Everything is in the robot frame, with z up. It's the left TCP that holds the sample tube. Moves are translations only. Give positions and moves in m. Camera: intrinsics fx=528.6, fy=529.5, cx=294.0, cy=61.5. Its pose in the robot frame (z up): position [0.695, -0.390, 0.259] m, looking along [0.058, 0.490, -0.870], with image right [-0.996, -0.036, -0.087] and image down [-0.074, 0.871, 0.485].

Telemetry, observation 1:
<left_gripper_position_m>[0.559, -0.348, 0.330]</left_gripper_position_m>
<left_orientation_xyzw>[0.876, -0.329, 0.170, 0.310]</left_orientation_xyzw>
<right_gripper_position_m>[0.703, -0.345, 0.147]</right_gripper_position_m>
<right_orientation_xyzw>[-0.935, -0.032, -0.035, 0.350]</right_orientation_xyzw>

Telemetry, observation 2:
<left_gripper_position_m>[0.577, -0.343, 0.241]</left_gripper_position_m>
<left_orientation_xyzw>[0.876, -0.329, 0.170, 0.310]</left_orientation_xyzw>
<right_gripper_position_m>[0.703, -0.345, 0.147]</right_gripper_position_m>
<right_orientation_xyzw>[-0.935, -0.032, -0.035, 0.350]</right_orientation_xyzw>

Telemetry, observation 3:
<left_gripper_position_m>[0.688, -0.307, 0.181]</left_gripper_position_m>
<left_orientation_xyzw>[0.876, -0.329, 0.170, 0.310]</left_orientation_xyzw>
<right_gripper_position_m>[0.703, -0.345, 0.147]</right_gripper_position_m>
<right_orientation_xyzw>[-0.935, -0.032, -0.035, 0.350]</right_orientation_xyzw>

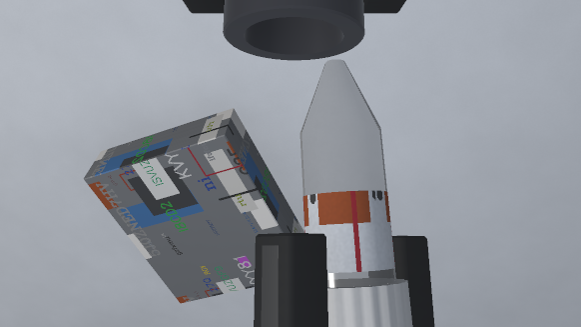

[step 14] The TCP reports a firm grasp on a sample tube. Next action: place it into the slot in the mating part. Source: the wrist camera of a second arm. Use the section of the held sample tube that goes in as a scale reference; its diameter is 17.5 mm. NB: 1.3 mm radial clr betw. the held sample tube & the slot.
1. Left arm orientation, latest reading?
[0.876, -0.329, 0.170, 0.310]
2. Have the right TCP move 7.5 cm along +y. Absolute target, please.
[0.703, -0.270, 0.147]
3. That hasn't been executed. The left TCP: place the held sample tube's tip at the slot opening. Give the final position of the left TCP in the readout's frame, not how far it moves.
[0.697, -0.317, 0.191]
